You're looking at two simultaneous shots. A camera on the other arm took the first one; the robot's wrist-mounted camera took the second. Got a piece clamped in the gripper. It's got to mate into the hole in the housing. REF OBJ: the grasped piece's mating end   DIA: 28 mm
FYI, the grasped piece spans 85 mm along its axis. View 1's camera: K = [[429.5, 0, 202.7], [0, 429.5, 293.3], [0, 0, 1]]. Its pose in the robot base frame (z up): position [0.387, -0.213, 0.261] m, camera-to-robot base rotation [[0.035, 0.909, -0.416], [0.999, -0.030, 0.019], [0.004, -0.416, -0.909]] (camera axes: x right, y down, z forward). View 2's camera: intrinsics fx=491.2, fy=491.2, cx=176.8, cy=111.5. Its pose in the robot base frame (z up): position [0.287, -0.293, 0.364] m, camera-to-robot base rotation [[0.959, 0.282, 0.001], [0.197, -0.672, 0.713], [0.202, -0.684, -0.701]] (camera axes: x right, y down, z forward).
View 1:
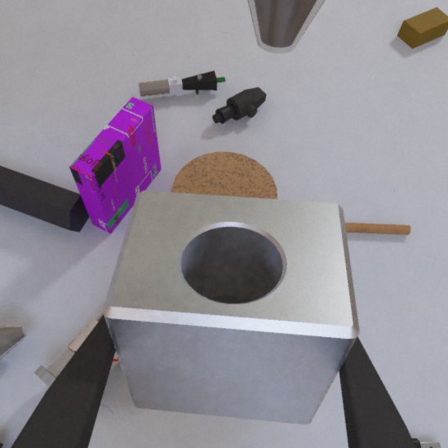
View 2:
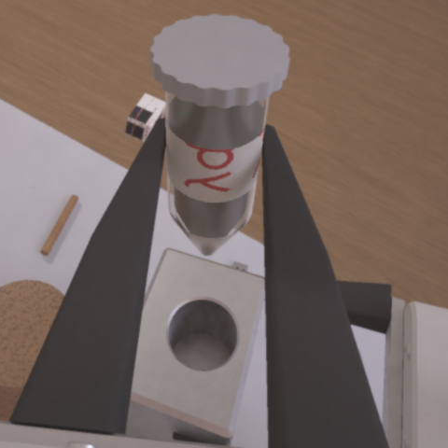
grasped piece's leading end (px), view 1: [276, 45]
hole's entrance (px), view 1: [231, 260]
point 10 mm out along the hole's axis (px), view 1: [233, 236]
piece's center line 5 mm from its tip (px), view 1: [281, 15]
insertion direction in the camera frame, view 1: [0.00, 0.60, 0.80]
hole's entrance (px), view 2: [202, 331]
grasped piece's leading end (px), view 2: [207, 247]
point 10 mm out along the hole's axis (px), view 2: [203, 321]
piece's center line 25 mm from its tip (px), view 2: [210, 203]
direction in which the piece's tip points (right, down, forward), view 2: [0.00, 0.77, 0.64]
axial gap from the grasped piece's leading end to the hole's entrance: 5.94 cm
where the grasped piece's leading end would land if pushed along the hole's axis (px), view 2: [202, 319]
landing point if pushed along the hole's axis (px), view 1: [249, 257]

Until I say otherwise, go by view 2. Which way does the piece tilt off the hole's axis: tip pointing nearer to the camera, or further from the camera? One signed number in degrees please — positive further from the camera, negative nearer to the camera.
-3

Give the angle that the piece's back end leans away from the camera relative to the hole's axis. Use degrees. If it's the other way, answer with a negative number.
+3

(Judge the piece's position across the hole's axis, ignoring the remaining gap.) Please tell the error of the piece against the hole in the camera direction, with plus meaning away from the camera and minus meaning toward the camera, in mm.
+5.5 mm

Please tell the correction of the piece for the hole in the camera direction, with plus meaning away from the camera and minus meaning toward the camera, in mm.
-5.5 mm

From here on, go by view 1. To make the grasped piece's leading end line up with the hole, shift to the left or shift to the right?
left

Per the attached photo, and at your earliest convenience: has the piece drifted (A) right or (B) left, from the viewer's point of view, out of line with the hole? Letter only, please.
A
